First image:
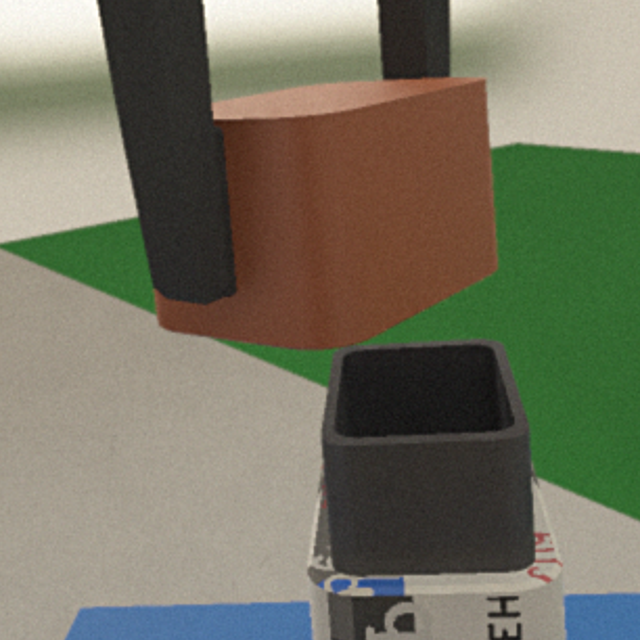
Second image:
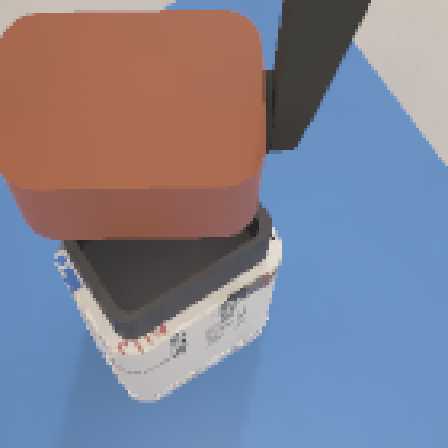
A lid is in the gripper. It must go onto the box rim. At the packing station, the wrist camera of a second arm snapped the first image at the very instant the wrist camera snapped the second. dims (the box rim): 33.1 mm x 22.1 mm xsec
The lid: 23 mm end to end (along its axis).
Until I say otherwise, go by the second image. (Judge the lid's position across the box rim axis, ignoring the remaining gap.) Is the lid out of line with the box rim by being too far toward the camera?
No

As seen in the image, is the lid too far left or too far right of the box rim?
Too far left

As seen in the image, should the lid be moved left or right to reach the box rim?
Right

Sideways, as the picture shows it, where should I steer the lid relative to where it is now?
Further right

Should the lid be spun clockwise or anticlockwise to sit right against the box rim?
anticlockwise
